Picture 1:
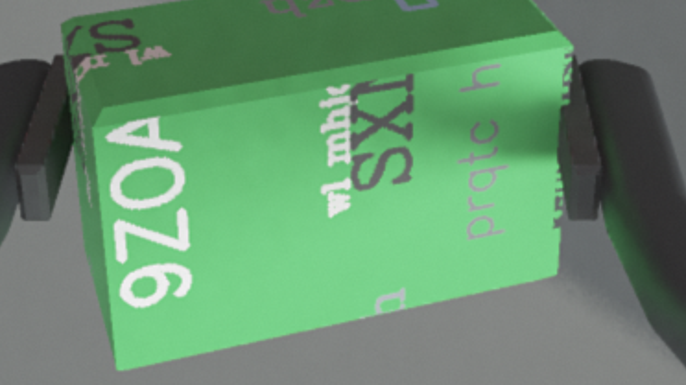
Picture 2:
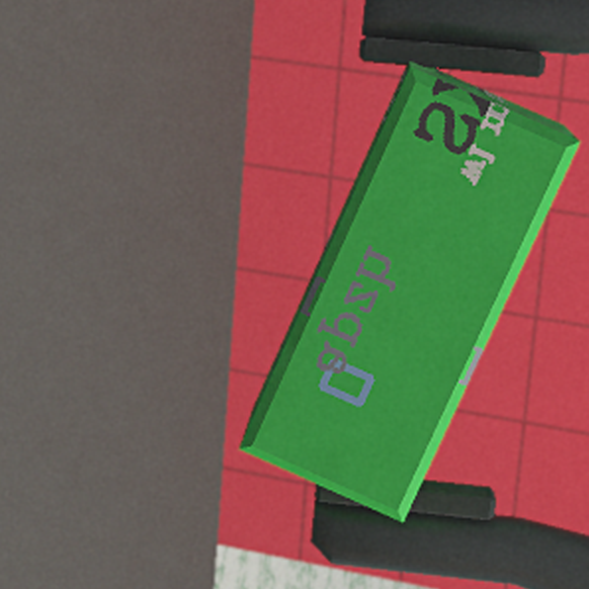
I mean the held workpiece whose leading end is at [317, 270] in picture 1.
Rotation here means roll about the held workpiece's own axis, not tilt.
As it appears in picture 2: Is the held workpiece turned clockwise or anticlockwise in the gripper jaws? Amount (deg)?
18.4 degrees clockwise
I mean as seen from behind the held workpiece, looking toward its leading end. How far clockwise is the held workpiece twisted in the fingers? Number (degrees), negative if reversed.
-18.4
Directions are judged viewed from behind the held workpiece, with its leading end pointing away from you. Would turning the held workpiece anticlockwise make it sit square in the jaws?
no
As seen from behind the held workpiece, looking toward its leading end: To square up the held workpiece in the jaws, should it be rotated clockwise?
yes
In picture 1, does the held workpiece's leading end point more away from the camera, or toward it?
away
